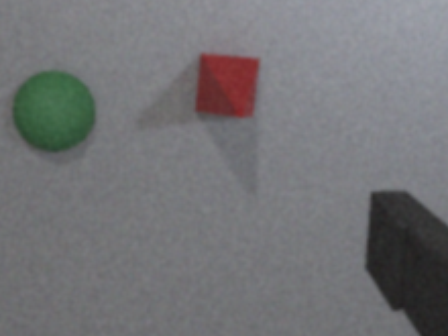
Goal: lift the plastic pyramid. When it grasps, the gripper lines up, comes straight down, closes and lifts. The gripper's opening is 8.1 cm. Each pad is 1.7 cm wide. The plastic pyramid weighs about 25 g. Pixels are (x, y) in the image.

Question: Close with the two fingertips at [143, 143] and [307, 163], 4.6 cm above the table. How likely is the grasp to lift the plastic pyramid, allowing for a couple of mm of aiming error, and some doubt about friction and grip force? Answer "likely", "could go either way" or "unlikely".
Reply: unlikely
